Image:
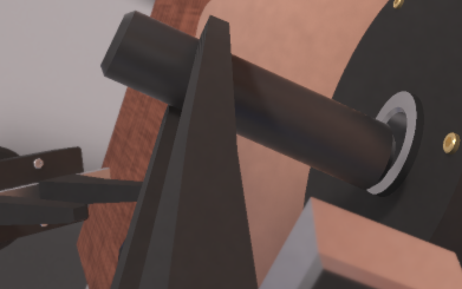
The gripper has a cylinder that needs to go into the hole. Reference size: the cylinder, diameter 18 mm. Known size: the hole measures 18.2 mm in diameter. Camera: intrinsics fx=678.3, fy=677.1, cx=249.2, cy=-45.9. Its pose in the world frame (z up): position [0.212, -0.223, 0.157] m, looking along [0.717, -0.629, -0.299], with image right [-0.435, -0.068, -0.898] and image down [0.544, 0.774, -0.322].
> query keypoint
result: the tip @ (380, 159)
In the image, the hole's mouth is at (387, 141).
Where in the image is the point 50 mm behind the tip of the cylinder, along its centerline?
(209, 82)
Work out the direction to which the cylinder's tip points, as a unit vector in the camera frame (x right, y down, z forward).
[0.90, 0.43, 0.13]
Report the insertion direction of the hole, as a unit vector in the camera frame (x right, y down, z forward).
[0.91, 0.40, 0.12]
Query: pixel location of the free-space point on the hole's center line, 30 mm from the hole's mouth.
(291, 101)
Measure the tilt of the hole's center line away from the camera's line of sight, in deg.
67°
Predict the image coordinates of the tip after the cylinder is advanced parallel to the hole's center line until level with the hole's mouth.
(397, 165)
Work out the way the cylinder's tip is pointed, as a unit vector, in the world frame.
[-0.06, 0.19, -0.98]
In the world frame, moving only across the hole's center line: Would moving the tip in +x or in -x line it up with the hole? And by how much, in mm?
+x, 6.5 mm
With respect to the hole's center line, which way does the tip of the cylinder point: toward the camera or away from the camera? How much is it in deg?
away, 1°
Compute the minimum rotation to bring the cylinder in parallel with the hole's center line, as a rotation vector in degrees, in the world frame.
[-1, 1, 0]
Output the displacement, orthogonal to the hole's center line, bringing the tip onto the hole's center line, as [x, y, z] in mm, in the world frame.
[6.5, -9.8, -2.3]
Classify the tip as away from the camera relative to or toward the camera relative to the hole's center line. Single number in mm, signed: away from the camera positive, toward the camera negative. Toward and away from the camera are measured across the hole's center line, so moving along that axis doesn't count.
-10.9
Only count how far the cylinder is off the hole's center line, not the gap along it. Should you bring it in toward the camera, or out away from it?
Out away from it
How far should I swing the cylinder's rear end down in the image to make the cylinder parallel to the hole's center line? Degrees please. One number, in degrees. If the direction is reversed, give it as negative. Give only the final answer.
1
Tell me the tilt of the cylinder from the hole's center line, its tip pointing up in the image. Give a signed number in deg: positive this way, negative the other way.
-1
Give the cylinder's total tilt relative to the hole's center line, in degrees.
2°
